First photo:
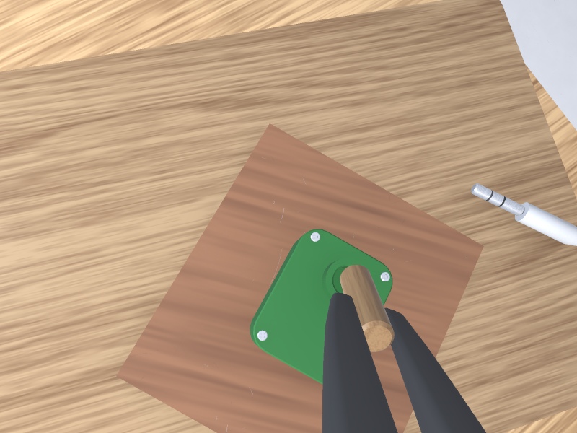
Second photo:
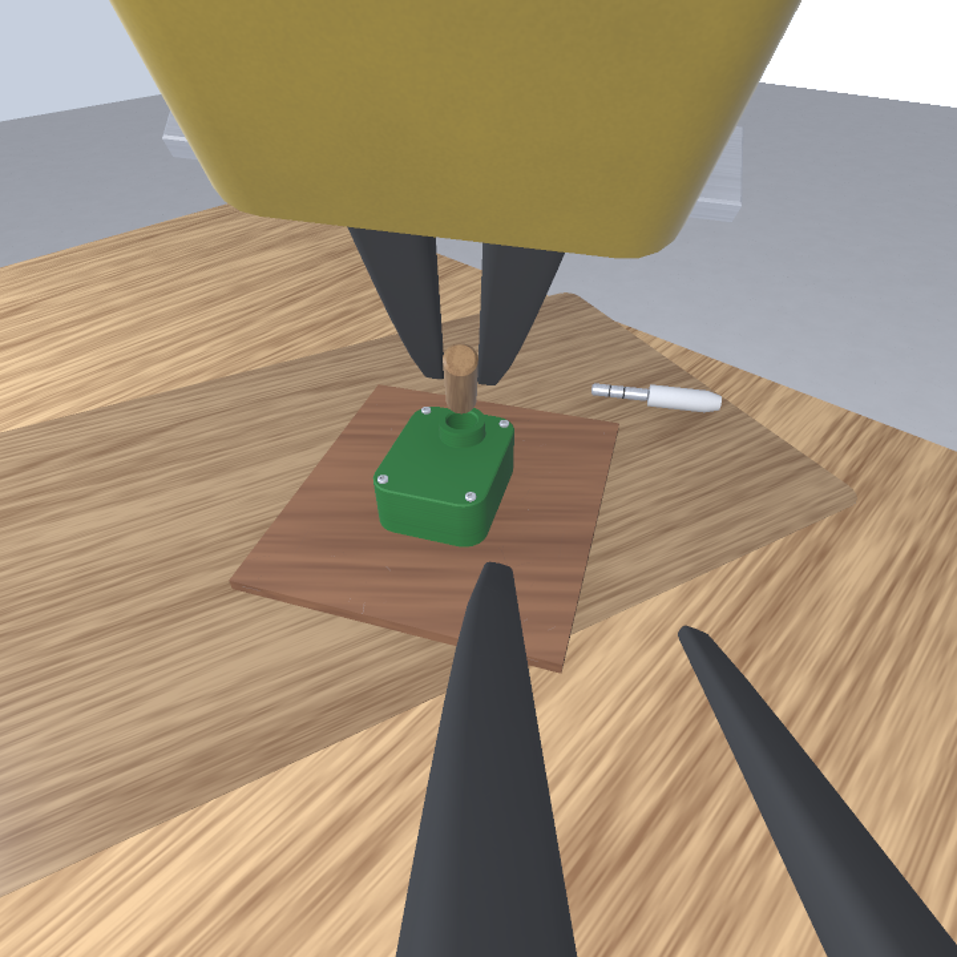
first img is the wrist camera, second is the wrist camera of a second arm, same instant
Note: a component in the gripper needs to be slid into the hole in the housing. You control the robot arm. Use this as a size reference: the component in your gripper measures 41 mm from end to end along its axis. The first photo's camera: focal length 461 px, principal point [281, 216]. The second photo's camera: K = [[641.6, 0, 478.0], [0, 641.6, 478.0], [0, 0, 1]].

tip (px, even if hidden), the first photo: [355, 276]
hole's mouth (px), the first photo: [348, 280]
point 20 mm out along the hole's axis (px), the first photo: [362, 277]
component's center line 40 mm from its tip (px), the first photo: [375, 336]
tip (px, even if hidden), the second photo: [461, 400]
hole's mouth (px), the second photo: [461, 419]
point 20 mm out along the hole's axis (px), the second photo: [460, 379]
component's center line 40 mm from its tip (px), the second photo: [460, 359]
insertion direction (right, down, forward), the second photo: [0.01, 0.75, 0.66]
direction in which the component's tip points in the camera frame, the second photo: [-0.02, 0.25, 0.97]
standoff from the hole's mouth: 9.2 mm
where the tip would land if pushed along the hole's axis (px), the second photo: [462, 418]
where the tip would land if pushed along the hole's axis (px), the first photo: [348, 278]
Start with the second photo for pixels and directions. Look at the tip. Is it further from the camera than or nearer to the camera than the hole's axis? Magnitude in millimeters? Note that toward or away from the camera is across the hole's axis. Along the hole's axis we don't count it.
further, 1.0 mm
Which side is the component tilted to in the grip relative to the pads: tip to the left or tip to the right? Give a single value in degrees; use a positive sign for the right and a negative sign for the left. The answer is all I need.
0.0
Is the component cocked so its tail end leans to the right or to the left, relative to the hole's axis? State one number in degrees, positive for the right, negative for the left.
0.4
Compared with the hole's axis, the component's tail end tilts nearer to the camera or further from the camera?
nearer
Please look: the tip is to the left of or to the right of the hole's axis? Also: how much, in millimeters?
right, 0.1 mm
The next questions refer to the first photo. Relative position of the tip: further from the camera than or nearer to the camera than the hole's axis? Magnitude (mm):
further, 0.5 mm
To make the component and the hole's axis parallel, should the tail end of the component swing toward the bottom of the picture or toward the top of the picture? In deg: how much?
up, 31.5 deg
